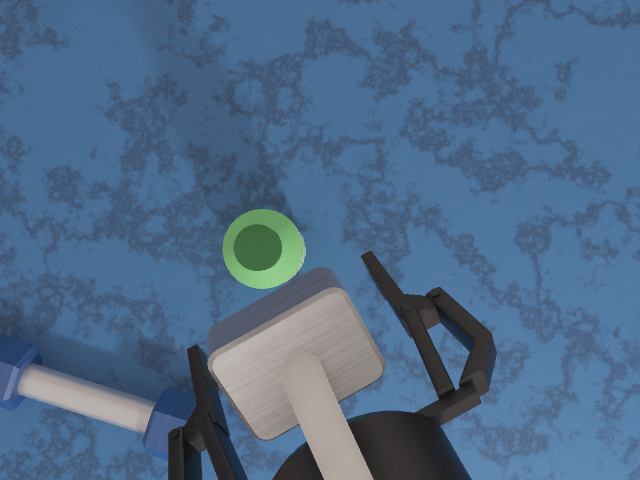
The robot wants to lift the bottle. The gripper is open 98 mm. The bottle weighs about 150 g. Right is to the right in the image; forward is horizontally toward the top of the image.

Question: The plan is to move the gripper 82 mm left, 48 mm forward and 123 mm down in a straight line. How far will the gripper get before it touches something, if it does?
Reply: About 81 mm
